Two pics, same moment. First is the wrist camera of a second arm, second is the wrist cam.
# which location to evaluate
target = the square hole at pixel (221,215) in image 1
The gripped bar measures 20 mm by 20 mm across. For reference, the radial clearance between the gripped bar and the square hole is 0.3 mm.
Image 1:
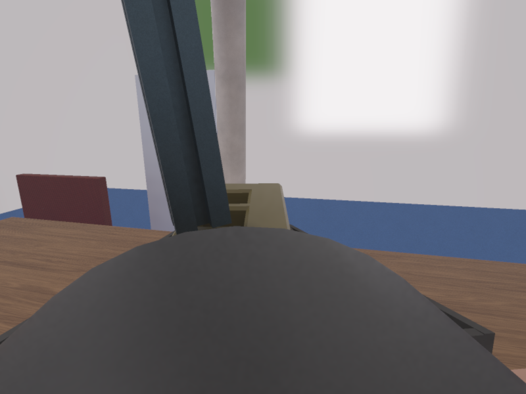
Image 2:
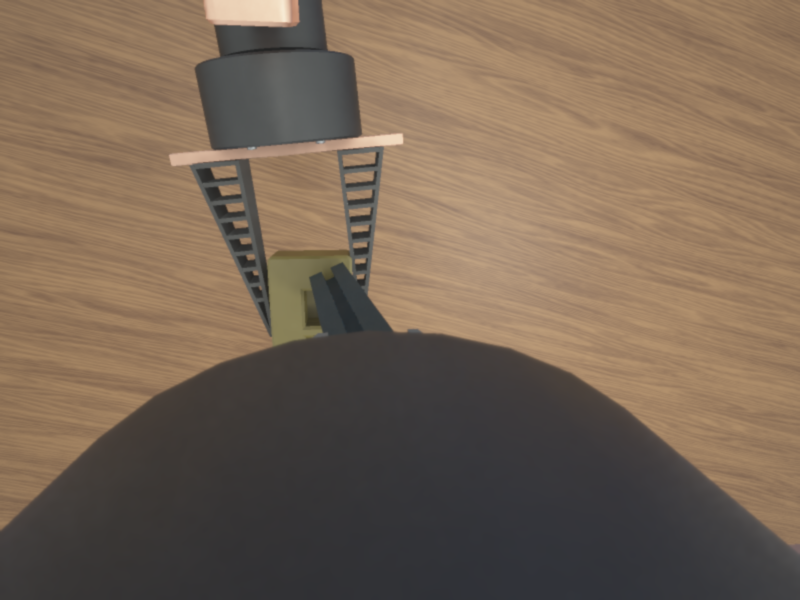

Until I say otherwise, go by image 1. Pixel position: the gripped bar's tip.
[200, 221]
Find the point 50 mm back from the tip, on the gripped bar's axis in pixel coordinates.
[173, 87]
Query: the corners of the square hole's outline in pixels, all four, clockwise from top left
[201, 207], [246, 207], [243, 225], [192, 225]
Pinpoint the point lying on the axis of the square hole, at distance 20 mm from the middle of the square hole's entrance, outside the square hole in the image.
[218, 170]
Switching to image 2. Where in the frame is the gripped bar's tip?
[333, 285]
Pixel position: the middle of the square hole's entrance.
[323, 308]
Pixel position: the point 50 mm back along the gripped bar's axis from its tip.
[343, 307]
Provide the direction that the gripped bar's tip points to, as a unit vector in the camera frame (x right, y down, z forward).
[-0.23, -0.22, 0.95]
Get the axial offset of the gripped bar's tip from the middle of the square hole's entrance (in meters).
0.0031 m
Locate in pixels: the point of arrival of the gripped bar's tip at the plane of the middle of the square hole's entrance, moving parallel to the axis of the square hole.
[333, 284]
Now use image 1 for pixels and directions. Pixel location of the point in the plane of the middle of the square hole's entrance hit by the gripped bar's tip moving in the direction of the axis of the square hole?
[200, 228]
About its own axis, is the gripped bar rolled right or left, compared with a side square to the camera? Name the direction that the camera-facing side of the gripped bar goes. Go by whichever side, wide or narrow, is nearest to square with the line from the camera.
right
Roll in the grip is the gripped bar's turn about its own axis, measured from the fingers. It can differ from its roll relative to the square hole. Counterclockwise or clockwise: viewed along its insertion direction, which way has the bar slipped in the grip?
It has slipped counterclockwise in the grip.
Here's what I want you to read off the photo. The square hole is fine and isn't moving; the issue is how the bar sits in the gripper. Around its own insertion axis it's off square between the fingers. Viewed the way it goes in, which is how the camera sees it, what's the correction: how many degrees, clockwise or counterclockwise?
21 degrees clockwise
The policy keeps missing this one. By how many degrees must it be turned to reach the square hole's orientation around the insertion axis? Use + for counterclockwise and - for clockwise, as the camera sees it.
-23°
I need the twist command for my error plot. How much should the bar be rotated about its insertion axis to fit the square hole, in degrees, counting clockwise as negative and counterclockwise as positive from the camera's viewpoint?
-23°
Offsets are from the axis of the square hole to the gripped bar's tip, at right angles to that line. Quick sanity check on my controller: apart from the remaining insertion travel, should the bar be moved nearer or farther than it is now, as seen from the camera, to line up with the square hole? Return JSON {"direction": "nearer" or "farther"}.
{"direction": "farther"}
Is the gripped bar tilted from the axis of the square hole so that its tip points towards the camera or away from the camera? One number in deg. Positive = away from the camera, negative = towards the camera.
-2
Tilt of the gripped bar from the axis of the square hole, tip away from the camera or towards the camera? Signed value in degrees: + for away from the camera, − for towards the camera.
-2
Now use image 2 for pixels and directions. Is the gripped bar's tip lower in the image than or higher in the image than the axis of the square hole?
higher
